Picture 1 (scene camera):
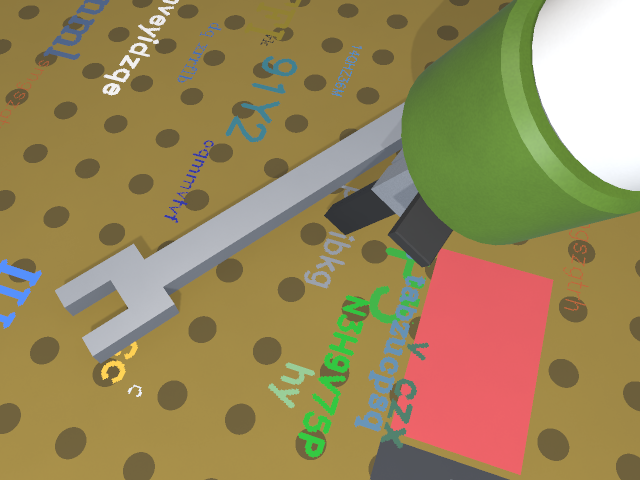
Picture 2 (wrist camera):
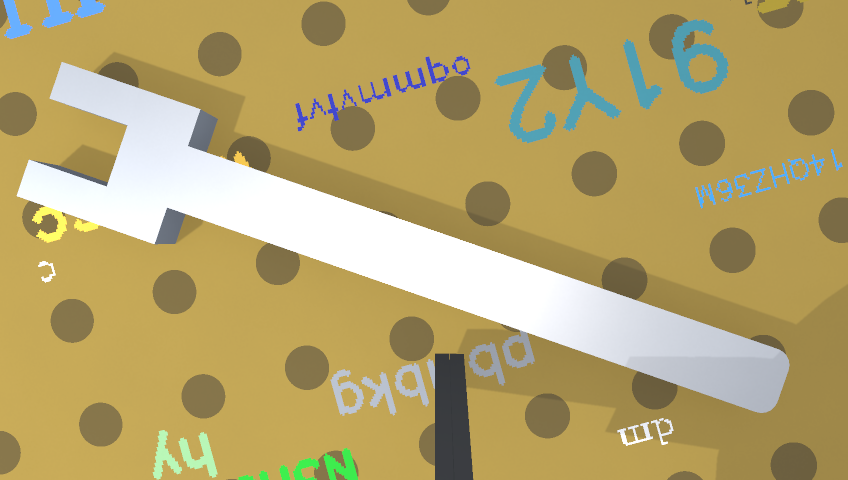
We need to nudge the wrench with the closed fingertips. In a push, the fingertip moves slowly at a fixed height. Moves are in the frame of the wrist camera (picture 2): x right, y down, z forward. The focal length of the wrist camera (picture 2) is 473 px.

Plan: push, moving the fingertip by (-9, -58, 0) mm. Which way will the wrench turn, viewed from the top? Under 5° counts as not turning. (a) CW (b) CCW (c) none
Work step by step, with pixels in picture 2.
The push goes from (448, 371) to (420, 181).
In picture 2, it goes mostly up.
The center of mass is at (372, 243).
The push's line passes right of the center of mass.
Pushing up, right of the center of mass, turns it counterclockwise.
Answer: b
